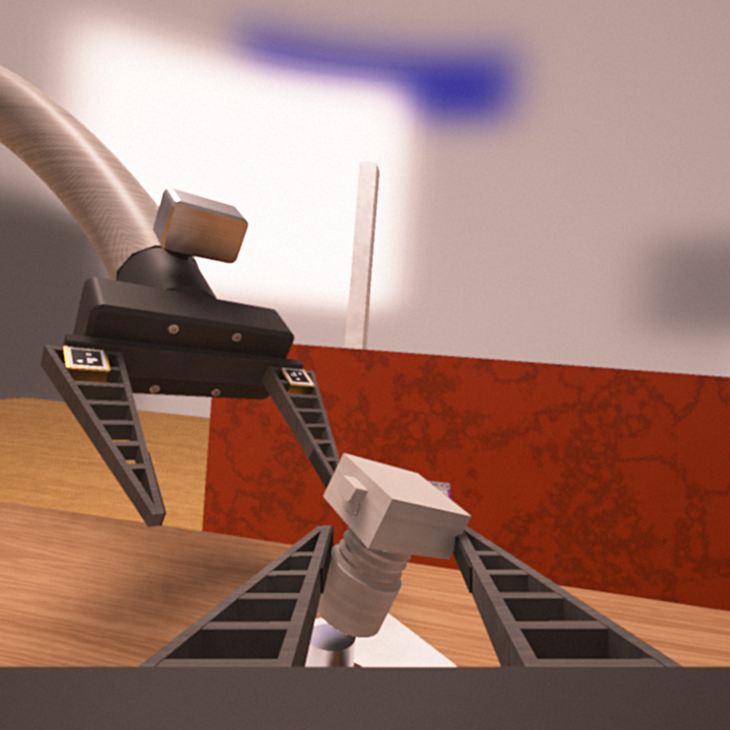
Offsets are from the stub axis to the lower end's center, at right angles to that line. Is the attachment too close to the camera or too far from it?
Too far
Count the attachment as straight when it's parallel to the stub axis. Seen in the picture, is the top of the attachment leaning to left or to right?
right
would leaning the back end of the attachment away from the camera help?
yes
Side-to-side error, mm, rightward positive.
3.4 mm
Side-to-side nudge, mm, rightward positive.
-3.4 mm
